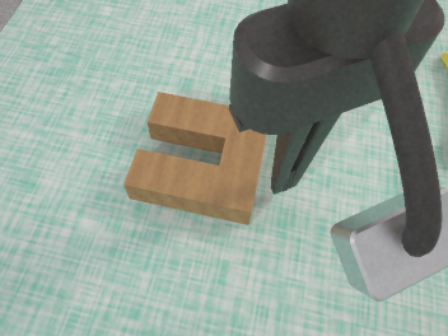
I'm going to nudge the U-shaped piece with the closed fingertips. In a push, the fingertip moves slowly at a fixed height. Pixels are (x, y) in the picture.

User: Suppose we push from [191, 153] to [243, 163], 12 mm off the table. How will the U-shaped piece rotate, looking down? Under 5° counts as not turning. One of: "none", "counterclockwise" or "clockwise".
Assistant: none
